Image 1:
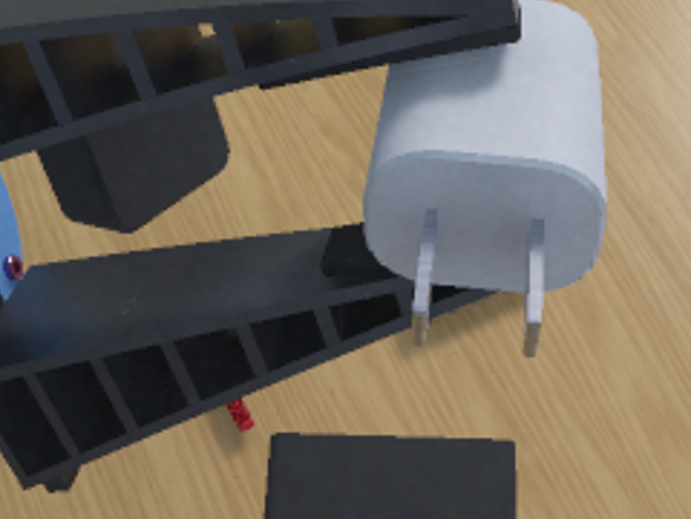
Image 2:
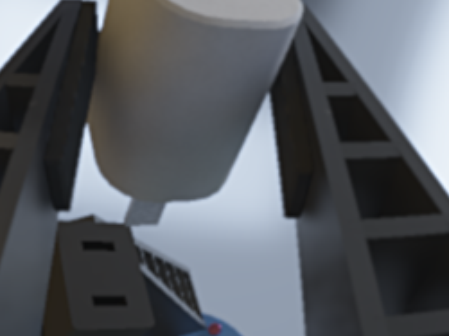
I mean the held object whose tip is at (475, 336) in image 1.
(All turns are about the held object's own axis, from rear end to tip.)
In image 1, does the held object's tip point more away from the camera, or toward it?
toward

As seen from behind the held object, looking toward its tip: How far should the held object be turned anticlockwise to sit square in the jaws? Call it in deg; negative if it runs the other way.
-16

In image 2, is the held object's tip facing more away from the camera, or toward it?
away
